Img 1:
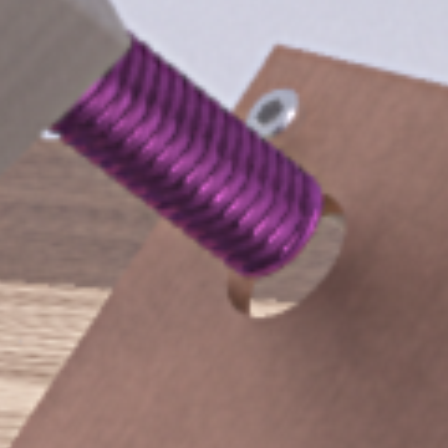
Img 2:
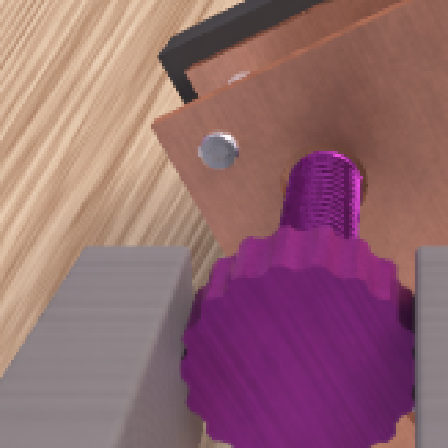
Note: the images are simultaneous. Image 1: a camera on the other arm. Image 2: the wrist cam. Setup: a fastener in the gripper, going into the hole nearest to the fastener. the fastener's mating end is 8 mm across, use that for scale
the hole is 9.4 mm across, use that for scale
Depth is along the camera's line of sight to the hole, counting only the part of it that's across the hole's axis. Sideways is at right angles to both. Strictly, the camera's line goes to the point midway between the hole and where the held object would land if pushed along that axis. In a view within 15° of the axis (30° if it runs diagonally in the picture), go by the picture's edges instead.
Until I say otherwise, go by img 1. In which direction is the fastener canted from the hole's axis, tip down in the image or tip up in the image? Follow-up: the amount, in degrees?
3° up

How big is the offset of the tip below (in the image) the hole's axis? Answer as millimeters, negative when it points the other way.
-1

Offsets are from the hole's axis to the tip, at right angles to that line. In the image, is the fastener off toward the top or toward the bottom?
Top

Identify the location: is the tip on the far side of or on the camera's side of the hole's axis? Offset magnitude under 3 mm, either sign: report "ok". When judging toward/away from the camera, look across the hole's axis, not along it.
ok
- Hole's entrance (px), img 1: (285, 254)
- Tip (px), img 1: (277, 227)
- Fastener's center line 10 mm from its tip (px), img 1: (173, 146)
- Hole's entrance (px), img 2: (324, 184)
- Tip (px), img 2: (325, 182)
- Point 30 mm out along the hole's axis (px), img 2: (299, 312)
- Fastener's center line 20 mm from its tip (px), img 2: (313, 273)
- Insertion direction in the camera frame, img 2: [0.00, -0.30, 0.95]
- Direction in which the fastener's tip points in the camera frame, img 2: [-0.02, -0.35, 0.94]
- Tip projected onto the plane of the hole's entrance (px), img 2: (326, 175)
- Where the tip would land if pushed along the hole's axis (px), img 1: (298, 246)
